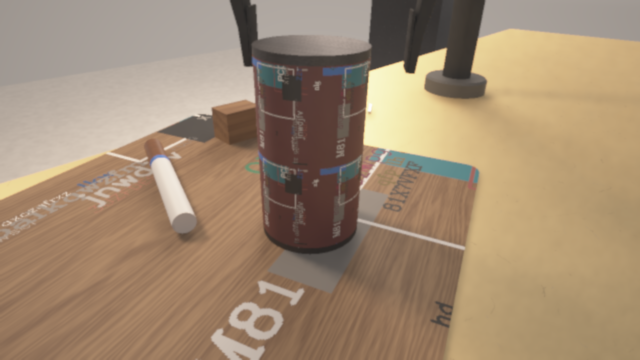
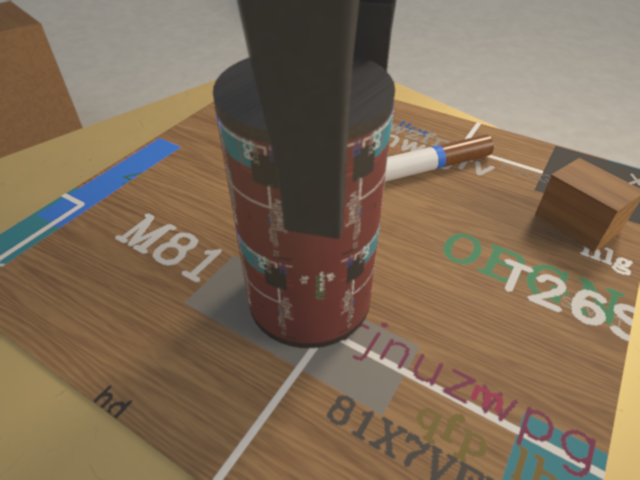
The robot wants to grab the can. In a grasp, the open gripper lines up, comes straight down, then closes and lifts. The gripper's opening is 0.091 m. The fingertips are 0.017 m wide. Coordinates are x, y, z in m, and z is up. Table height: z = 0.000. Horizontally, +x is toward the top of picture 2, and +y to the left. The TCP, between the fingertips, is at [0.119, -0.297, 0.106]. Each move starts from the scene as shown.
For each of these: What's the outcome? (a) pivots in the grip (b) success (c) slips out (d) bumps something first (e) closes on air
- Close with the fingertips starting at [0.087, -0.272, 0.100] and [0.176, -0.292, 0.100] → b
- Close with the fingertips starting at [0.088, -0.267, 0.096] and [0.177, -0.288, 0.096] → b
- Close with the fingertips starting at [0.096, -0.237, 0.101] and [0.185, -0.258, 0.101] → c
